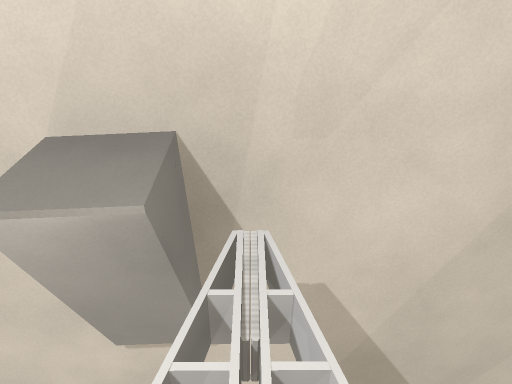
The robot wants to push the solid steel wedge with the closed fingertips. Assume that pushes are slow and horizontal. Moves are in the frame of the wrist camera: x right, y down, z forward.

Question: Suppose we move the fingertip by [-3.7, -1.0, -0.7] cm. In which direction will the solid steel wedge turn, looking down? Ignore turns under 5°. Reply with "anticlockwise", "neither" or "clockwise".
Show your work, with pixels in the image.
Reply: The push goes from [250, 250] to [113, 216].
In the image, it goes mostly left.
The center of mass is at [122, 249]. Projected to the push's height, it's at [115, 266].
The push's line passes above the center of mass.
Pushing left, above the center of mass, turns it counterclockwise.
Answer: anticlockwise

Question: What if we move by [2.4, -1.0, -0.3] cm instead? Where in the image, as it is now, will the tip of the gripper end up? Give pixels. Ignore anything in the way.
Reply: [336, 215]

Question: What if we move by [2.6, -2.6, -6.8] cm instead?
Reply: [474, 108]

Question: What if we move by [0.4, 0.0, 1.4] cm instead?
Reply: [264, 244]
